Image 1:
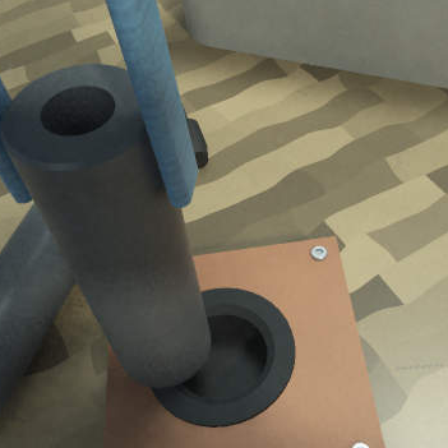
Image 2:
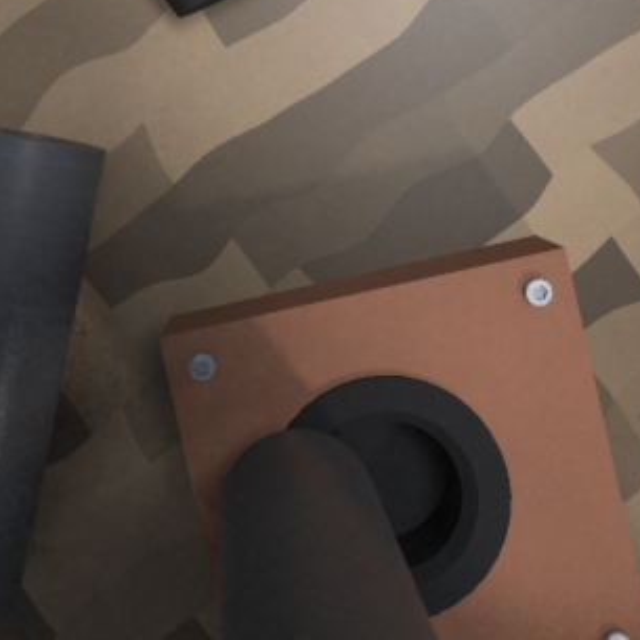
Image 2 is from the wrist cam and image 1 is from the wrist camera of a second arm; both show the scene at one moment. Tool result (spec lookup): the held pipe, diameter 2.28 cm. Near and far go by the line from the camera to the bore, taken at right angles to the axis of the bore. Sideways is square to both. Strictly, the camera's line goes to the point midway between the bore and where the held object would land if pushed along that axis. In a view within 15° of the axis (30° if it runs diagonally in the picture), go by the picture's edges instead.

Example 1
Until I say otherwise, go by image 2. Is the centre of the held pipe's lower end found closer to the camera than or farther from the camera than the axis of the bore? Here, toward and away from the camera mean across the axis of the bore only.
Closer

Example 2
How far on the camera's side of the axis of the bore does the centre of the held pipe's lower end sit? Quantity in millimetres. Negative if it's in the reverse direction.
3

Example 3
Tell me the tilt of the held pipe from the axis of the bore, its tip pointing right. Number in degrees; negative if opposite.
-3

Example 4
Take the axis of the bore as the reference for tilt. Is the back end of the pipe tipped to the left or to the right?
right

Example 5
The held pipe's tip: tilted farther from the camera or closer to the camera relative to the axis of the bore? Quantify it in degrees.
1 degree closer

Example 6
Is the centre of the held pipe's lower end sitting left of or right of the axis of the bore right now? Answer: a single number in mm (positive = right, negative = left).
-13

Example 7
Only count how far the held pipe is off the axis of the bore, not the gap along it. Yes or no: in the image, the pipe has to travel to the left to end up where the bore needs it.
No
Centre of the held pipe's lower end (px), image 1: (164, 343)
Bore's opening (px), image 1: (219, 351)
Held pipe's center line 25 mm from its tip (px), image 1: (144, 288)
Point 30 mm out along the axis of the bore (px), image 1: (198, 284)
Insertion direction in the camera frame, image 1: [0.10, 0.59, 0.80]
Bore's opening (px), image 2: (387, 501)
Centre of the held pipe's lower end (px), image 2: (297, 506)
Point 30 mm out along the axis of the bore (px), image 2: (416, 593)
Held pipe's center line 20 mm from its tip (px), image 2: (309, 565)
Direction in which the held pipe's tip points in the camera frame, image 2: [-0.05, 0.00, 1.00]
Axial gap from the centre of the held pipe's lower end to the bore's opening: 2 mm
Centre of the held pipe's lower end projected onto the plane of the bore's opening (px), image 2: (297, 500)
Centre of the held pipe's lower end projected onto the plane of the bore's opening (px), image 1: (166, 347)
